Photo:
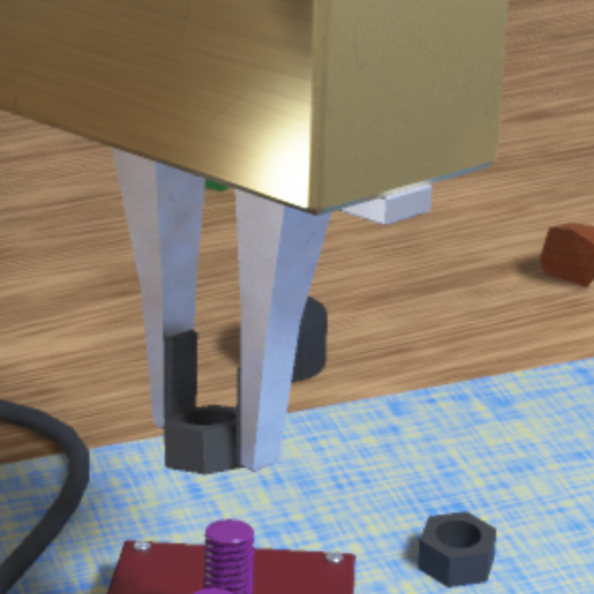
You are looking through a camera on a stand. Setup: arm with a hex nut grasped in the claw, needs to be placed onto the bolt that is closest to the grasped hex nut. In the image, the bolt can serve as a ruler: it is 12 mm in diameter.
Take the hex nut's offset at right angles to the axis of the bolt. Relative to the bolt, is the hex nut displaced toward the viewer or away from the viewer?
Toward the viewer
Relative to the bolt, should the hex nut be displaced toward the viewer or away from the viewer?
Away from the viewer
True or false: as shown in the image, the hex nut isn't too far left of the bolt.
False
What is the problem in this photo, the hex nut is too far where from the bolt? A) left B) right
A
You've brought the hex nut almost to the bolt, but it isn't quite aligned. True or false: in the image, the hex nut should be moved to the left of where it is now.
False
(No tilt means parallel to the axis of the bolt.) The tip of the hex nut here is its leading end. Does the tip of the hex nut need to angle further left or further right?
Further left
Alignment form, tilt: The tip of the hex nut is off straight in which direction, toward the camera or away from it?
The tip is off straight by 8.2° toward the camera.
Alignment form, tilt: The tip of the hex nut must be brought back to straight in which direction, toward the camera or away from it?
The tip must be brought back 8.2° away from the camera.
